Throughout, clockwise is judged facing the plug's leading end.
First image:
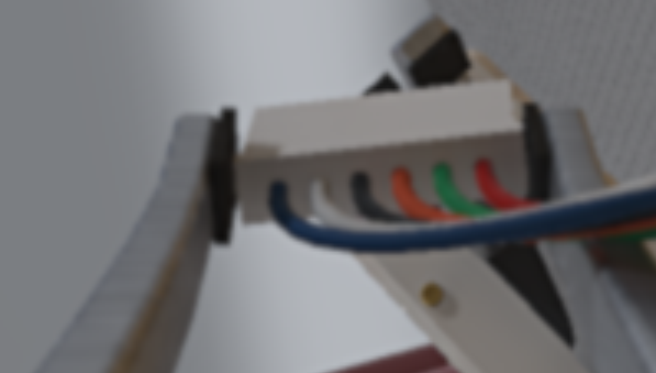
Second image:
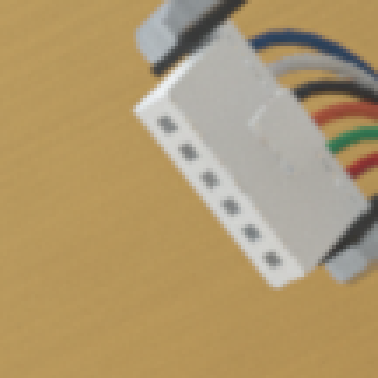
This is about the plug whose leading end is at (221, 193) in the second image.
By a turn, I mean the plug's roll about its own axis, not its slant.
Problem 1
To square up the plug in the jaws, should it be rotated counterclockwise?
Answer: Yes

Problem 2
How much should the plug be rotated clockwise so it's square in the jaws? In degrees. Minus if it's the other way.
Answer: -7
